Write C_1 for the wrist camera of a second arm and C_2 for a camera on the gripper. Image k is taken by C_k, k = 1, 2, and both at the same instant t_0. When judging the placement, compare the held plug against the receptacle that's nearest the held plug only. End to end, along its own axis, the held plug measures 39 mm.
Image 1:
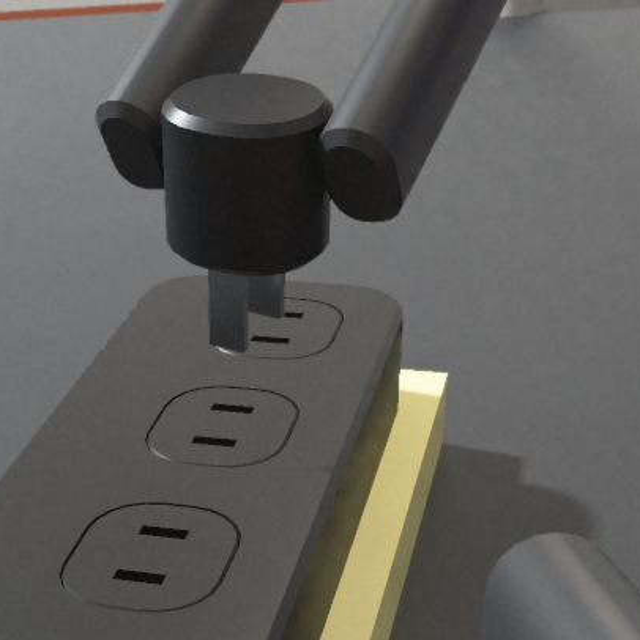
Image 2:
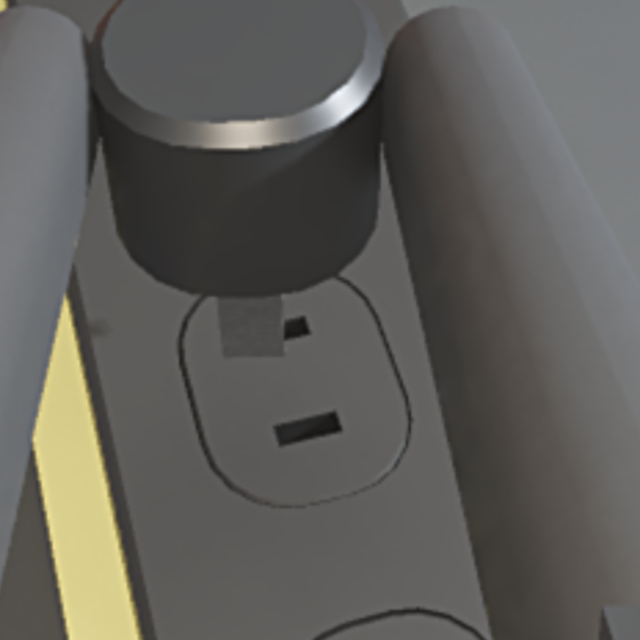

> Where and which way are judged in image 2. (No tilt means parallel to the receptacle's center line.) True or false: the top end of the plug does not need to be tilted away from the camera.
True
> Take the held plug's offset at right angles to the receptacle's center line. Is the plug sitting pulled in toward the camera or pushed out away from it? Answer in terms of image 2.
Pulled in toward the camera, 0.8 mm.
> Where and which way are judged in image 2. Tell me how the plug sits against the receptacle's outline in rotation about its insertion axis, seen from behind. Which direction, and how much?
Clockwise, 15 degrees
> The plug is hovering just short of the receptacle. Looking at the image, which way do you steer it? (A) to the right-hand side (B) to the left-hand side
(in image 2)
A
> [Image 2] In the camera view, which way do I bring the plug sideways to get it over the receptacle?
To the right
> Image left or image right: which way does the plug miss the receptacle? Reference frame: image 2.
Image left
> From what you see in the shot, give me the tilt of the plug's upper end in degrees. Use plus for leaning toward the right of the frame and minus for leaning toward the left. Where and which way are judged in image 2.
-3°
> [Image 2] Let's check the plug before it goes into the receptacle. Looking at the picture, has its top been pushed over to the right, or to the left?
Left
